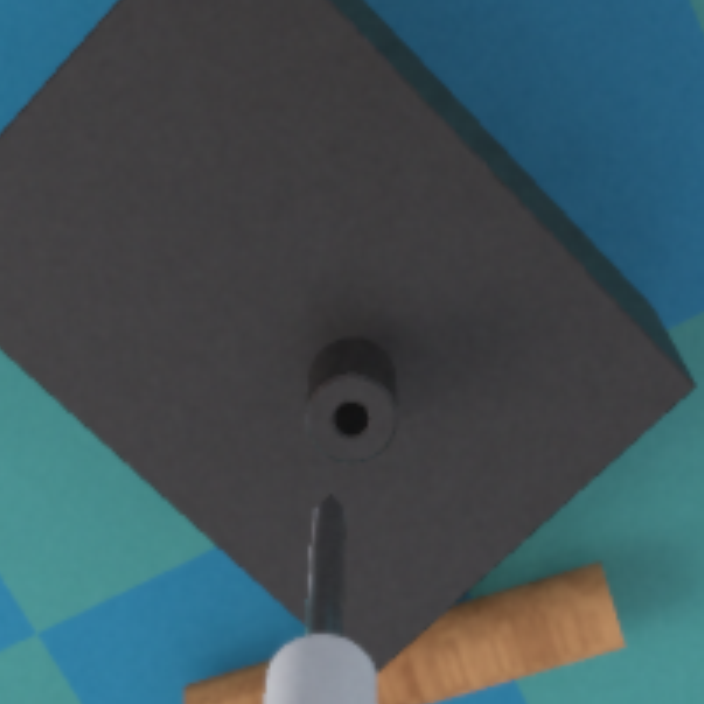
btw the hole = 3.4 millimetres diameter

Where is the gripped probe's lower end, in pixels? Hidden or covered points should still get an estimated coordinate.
[330, 496]

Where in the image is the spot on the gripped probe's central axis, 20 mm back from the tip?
[325, 598]

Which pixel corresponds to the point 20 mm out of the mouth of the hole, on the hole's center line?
[350, 488]

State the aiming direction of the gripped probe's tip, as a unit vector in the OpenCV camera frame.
[0.02, -0.50, 0.87]

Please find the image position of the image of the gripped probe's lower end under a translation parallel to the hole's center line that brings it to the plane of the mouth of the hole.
[334, 419]

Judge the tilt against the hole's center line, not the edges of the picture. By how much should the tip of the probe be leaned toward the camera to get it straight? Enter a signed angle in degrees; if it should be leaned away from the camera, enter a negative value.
-4°

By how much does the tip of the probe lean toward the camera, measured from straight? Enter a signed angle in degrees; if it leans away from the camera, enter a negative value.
4°

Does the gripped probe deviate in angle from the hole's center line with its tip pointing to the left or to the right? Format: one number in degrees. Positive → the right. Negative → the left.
0
